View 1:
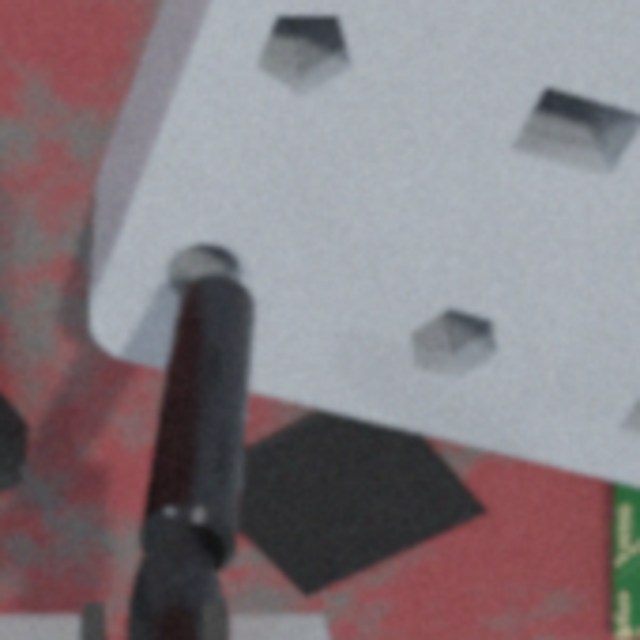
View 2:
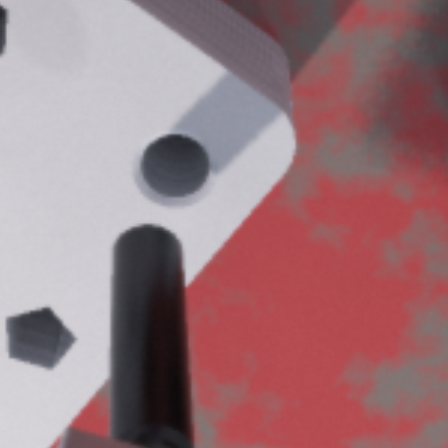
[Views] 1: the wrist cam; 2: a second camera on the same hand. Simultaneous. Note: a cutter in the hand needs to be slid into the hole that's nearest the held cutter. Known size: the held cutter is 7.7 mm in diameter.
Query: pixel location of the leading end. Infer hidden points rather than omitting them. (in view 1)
(216, 303)
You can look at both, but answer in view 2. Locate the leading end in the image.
(147, 250)
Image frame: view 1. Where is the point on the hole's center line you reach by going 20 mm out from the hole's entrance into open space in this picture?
(210, 414)
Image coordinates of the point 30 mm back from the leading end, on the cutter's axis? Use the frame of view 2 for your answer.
(151, 437)
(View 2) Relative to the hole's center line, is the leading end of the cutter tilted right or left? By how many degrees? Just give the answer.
left, 5.0°
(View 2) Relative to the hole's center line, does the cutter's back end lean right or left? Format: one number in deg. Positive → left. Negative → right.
-5.0
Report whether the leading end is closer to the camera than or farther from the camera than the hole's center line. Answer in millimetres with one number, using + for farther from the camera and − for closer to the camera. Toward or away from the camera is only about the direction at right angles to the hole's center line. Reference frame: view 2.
5.2
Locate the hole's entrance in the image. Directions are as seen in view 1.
(204, 279)
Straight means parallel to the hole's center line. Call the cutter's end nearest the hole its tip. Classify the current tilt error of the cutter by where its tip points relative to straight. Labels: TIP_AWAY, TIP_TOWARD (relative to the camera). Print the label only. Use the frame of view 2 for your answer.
TIP_TOWARD
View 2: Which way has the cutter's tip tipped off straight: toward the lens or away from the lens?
Toward the lens, by 5.7°.
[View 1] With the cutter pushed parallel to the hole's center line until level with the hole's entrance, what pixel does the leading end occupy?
(213, 237)
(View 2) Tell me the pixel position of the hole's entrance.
(174, 169)
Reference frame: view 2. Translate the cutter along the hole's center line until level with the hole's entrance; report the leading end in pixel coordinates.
(153, 208)
